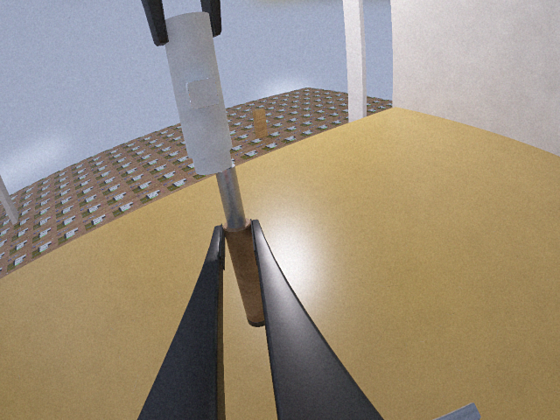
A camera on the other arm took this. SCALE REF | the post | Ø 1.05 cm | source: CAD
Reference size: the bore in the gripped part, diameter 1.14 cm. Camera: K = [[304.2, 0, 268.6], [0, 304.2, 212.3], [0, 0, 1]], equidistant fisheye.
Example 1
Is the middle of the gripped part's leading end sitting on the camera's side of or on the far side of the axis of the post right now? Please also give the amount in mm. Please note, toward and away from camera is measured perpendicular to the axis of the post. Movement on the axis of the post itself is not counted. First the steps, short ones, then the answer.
Leading end at (214, 168), post at (224, 167)
Gap along the axis ≈ 0.8 mm
Pushed straight on, it lands at (214, 169)
Its miss has a component of 0.5 px towards the camera
Scale that way ≈ 0.58 px/mm
Offset = 0.5 / 0.58 = 0.9 mm
Answer: Camera's side, 0.9 mm
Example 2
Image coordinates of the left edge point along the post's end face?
(214, 169)
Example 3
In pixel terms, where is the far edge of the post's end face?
(223, 164)
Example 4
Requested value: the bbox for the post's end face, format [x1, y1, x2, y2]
[214, 163, 234, 170]
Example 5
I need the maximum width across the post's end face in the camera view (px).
21 px
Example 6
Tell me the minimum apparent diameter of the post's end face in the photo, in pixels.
6 px
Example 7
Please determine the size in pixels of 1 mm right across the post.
2.0
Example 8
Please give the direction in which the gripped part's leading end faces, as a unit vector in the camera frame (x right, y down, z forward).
[0.14, 0.88, 0.45]
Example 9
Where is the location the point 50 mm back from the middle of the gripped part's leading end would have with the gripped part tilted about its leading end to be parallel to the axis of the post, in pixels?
(193, 68)
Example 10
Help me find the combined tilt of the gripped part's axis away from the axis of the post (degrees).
0°
